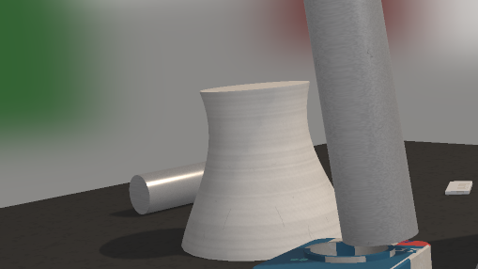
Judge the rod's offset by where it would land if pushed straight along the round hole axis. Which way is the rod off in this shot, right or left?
It's off to the right.
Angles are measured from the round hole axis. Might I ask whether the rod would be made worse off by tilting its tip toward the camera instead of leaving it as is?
No
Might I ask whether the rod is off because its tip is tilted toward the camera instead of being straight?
No
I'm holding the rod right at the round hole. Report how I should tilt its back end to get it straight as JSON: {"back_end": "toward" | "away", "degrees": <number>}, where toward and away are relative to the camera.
{"back_end": "away", "degrees": 5}
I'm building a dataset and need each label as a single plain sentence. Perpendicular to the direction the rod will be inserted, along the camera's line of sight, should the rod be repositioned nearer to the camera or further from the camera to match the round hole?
It should be repositioned nearer to the camera.
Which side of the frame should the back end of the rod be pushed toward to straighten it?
Right
